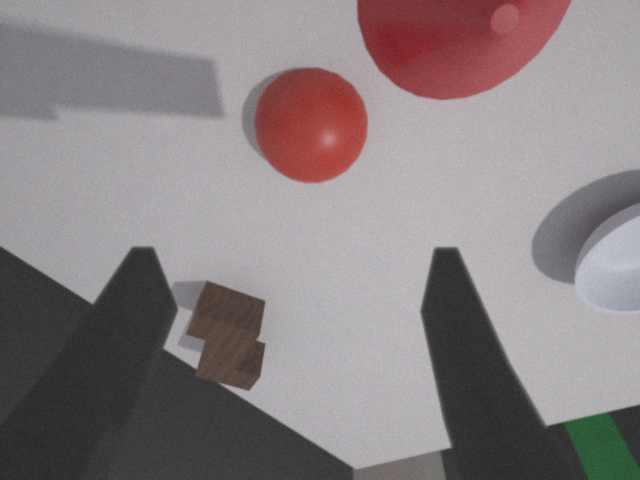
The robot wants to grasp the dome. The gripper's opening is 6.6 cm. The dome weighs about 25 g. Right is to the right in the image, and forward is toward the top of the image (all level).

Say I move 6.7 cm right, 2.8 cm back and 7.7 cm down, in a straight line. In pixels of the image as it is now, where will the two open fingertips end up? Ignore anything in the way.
[386, 203] and [536, 203]

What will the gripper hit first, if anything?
Nothing
